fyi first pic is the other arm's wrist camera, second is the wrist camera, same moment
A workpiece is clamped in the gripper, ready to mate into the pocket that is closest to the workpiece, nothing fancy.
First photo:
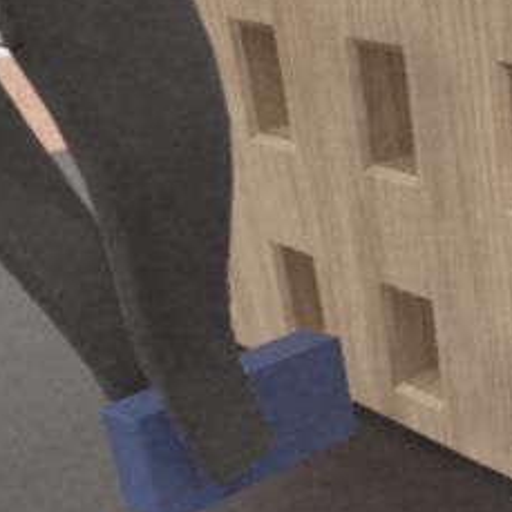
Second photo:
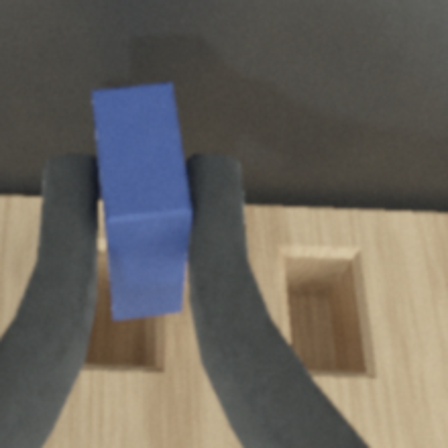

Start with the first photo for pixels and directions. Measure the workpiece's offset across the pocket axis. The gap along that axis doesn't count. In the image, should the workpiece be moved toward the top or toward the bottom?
Bottom

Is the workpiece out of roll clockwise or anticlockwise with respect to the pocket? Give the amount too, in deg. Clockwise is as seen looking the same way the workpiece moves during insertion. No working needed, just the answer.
7° anticlockwise

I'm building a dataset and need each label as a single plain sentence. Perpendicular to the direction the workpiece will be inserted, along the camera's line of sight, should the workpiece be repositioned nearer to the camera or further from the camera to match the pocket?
It should be repositioned nearer to the camera.

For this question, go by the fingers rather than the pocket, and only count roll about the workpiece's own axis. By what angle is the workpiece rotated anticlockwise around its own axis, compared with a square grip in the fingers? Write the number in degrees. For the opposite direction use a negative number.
+7

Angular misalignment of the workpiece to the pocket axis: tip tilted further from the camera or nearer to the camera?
Further

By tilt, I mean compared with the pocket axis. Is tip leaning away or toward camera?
away
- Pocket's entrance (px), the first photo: (411, 347)
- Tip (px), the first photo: (331, 380)
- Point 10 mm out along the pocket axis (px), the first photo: (370, 366)
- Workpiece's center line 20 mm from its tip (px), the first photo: (243, 418)
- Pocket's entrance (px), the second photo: (119, 302)
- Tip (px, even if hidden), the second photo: (140, 259)
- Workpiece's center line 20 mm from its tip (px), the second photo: (140, 212)
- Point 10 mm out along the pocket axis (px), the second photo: (123, 280)
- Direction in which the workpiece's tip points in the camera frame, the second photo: [0.00, 0.55, 0.84]
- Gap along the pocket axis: 17.8 mm
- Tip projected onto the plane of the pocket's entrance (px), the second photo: (131, 301)
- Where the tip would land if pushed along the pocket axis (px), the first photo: (404, 345)

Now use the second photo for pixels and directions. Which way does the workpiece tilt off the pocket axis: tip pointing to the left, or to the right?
Right

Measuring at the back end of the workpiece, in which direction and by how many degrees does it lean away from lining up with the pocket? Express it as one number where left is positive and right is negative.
+4°
